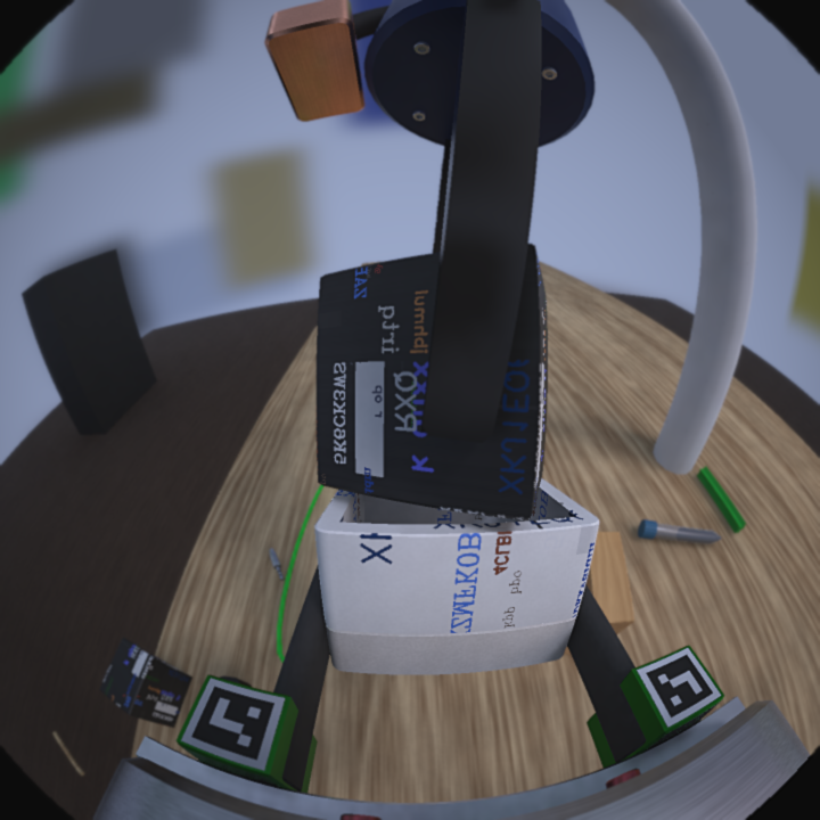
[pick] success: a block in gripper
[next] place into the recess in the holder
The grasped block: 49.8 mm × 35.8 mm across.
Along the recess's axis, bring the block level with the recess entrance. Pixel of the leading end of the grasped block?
[439, 496]
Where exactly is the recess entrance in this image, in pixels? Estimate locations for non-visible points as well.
[453, 495]
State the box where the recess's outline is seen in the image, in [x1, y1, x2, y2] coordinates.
[339, 474, 576, 522]
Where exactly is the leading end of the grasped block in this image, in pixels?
[439, 483]
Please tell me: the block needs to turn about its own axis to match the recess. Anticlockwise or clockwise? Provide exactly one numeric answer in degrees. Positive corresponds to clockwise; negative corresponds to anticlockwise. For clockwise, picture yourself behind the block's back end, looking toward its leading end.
-26
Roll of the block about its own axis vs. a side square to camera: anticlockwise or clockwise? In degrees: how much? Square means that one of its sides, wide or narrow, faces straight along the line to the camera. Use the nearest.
20 degrees clockwise
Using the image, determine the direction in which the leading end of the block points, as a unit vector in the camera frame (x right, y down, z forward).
[-0.01, 1.00, 0.07]
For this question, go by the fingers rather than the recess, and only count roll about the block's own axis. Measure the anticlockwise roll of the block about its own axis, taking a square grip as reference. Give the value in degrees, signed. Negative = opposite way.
-26
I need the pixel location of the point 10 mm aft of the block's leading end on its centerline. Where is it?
[441, 445]
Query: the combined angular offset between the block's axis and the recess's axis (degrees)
0
